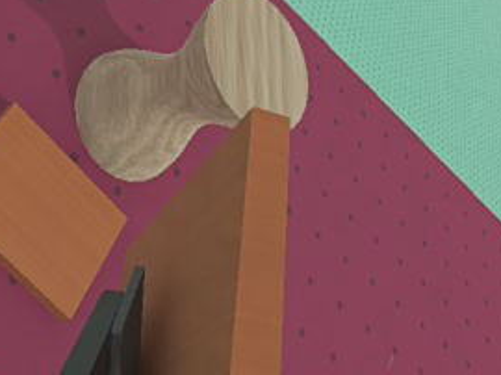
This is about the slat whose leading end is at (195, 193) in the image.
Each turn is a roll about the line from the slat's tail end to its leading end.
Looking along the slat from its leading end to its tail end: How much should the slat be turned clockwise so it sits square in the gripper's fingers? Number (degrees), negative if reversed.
23
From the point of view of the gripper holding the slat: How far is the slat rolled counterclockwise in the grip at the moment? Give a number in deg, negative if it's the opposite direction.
-23
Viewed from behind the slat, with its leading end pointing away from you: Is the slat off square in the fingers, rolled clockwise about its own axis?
Yes
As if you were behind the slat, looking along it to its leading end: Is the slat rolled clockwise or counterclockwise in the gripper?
Clockwise
